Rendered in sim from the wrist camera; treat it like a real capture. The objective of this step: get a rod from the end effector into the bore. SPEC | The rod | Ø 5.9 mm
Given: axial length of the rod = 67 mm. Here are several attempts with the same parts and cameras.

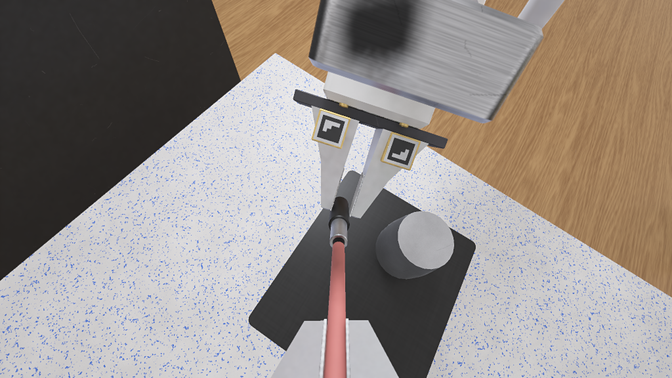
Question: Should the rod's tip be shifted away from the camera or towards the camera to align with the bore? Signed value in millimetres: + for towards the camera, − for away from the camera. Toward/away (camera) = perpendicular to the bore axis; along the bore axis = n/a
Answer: 0
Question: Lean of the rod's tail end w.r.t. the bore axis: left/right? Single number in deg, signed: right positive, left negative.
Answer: 0
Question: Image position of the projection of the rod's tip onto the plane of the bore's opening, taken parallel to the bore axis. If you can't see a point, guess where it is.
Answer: (338, 242)

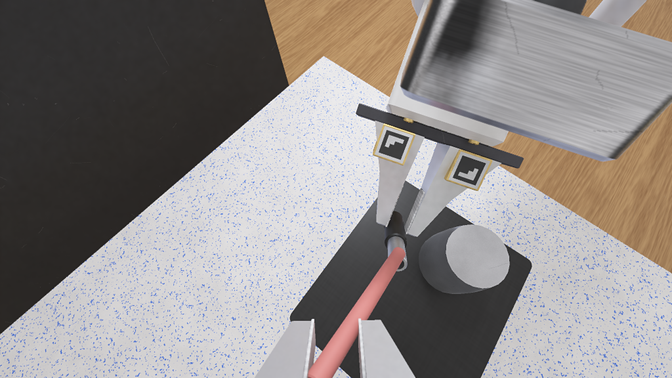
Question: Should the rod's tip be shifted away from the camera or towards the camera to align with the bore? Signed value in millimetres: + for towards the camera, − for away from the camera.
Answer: -8
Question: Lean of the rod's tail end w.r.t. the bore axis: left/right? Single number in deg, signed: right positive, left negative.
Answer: -22
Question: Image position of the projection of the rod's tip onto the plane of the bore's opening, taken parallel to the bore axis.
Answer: (399, 249)

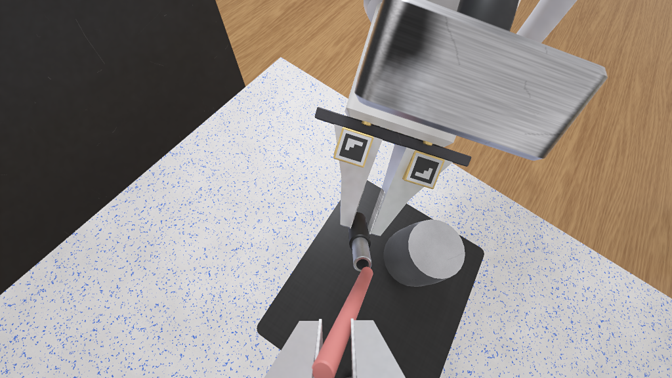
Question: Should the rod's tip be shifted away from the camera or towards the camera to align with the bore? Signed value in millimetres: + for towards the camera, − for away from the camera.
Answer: 4
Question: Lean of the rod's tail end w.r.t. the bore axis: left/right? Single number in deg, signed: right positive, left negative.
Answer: -12
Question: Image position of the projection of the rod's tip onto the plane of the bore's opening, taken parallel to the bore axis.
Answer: (366, 271)

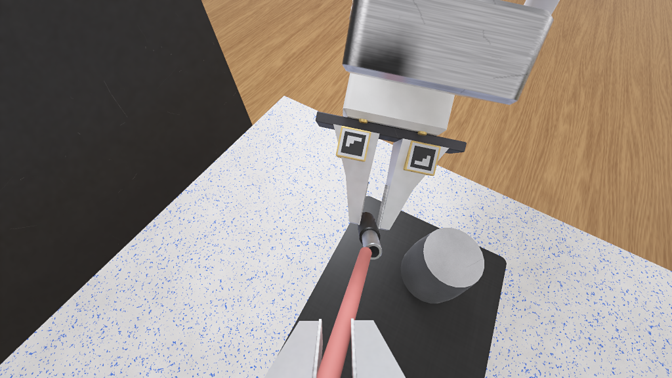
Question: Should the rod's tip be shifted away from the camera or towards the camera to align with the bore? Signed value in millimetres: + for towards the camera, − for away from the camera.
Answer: -2
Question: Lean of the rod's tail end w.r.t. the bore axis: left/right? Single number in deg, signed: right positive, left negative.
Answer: -14
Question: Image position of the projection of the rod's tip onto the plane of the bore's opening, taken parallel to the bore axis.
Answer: (365, 249)

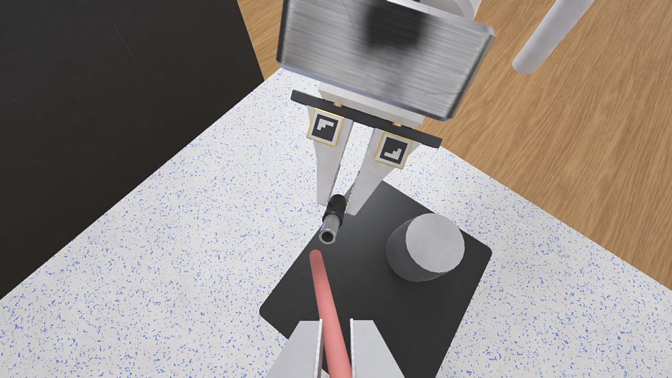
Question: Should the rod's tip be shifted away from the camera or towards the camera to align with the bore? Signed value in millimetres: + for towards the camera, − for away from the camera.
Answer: 5
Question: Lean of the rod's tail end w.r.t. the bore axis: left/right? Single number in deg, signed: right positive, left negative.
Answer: 15
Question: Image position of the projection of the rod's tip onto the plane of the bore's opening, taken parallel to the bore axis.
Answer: (319, 243)

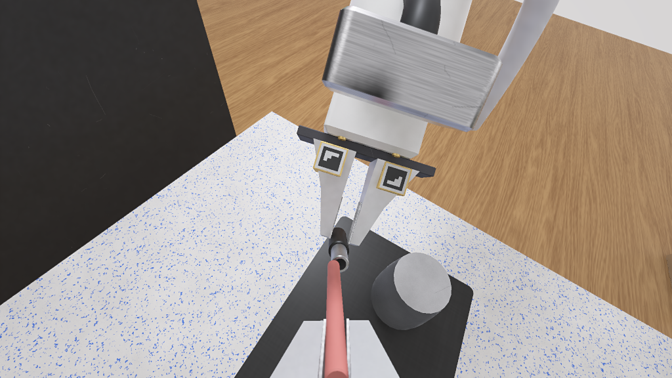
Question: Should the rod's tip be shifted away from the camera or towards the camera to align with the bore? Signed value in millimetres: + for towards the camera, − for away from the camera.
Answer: -1
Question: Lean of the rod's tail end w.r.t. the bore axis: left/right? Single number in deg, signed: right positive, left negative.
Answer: 0
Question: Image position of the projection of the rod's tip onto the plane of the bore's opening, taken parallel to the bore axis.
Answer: (333, 263)

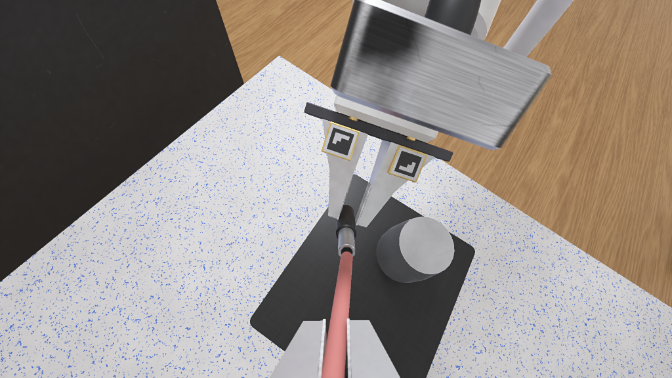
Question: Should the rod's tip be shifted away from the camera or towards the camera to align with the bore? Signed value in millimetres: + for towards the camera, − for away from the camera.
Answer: -1
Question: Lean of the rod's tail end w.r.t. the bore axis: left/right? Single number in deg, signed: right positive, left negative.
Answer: -4
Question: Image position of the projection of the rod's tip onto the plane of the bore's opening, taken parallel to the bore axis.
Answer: (346, 249)

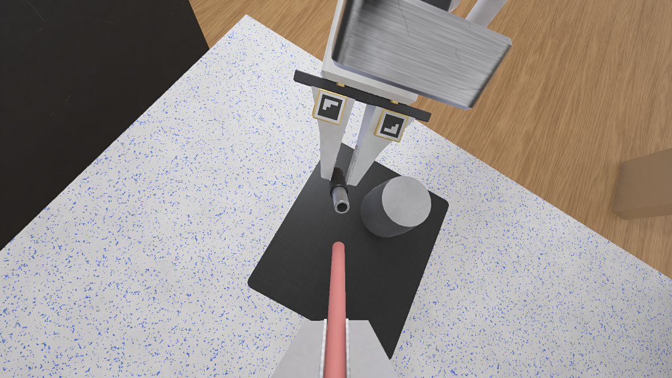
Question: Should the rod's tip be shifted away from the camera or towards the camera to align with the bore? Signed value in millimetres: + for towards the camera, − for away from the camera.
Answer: 3
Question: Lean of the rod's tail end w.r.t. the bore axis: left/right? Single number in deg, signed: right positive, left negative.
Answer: -5
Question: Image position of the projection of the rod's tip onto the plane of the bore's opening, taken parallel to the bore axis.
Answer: (333, 213)
